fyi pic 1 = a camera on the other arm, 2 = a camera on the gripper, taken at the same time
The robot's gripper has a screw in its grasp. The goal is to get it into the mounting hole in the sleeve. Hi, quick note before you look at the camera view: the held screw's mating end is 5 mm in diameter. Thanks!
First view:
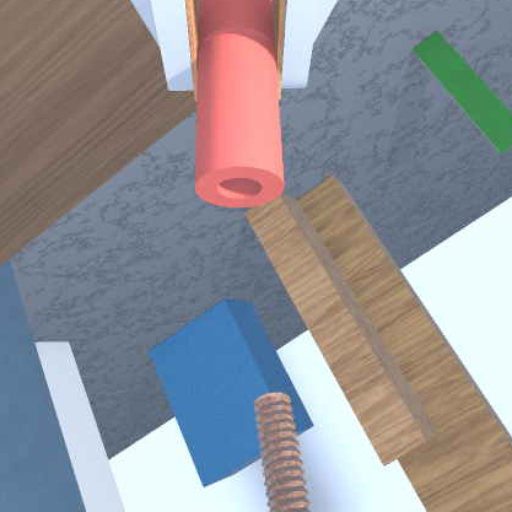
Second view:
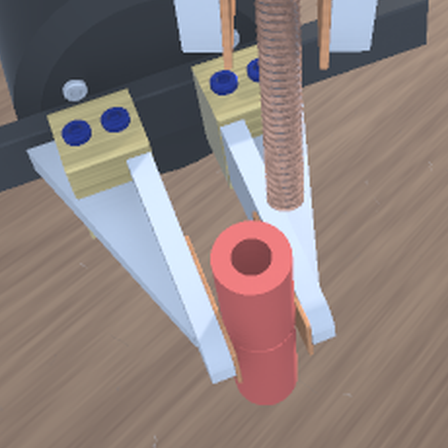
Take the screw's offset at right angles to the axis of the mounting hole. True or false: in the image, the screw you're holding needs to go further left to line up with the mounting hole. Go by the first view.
True
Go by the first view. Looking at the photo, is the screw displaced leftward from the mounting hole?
No
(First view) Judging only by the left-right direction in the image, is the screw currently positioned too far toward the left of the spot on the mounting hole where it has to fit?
No
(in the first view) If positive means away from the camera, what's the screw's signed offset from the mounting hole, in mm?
+7.1 mm
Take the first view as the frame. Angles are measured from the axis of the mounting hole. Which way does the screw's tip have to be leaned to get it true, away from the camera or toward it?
Toward
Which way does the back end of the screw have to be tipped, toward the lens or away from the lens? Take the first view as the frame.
Away from the lens
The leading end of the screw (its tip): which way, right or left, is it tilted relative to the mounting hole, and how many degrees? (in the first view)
Left, 6°
